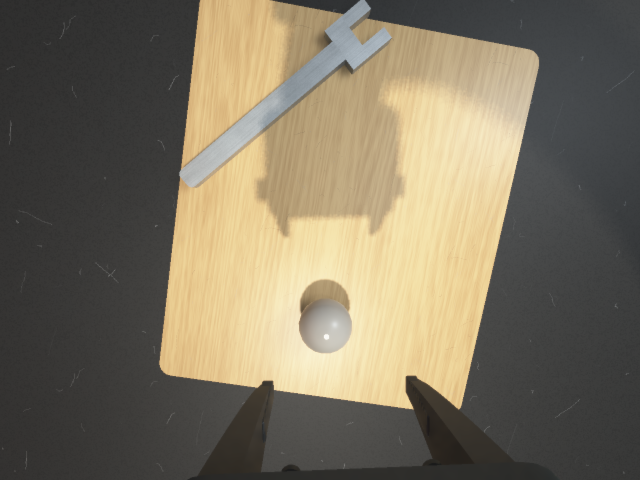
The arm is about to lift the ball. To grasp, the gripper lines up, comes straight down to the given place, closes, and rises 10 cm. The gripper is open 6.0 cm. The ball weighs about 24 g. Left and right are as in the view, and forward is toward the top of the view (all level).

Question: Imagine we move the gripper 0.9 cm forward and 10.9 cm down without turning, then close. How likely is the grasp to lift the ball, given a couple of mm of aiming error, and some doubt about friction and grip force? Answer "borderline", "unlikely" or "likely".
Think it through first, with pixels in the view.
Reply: Open fingertips: (291, 297) and (366, 295)
Their height above the table: 1.7 cm
Way in: clear.
The fingers overlap it by 1.1 cm from their tips.
They only catch its edge, so the first finger pushes it aside.
Answer: unlikely

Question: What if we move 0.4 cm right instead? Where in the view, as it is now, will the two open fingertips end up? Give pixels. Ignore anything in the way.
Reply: (282, 388) and (413, 383)

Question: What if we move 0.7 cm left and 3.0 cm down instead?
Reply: (268, 357) and (377, 353)

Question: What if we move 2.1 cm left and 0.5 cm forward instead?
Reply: (228, 378) and (360, 374)
